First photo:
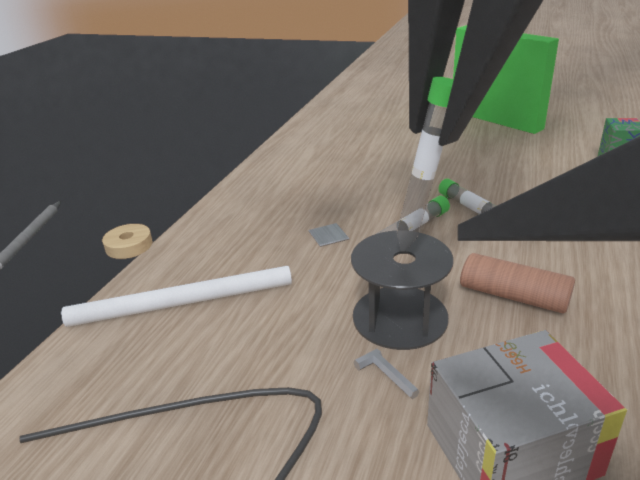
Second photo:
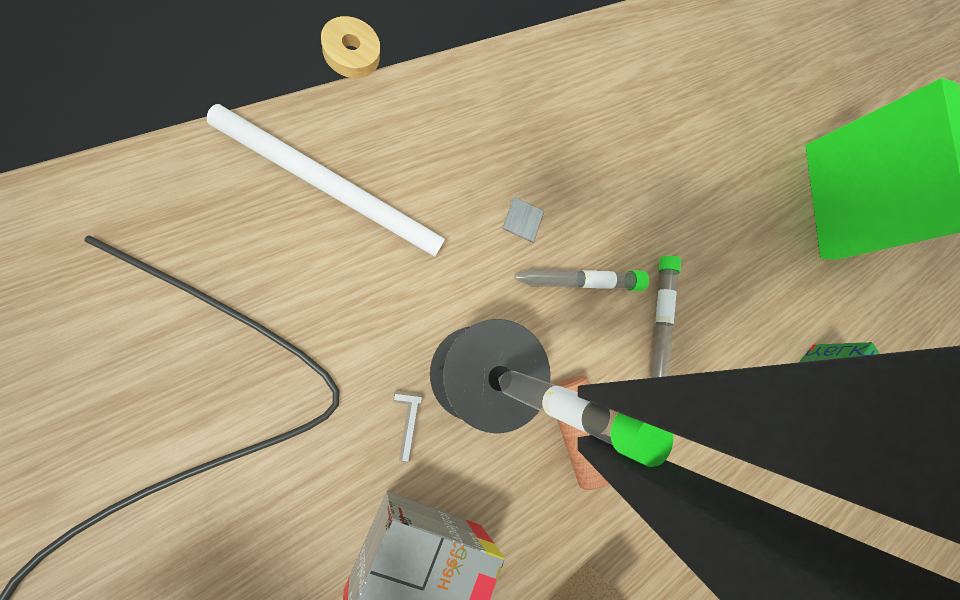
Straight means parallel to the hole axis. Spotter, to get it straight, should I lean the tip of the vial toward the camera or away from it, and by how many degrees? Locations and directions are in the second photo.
Away from the camera, 9°
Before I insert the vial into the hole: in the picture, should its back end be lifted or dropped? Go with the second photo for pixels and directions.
Lifted
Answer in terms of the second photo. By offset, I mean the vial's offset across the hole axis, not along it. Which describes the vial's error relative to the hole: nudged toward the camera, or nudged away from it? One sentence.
It's nudged toward the camera.
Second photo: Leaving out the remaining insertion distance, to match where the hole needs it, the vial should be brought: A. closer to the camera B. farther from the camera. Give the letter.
B
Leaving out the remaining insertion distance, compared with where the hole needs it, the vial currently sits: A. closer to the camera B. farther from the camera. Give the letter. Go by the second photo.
A
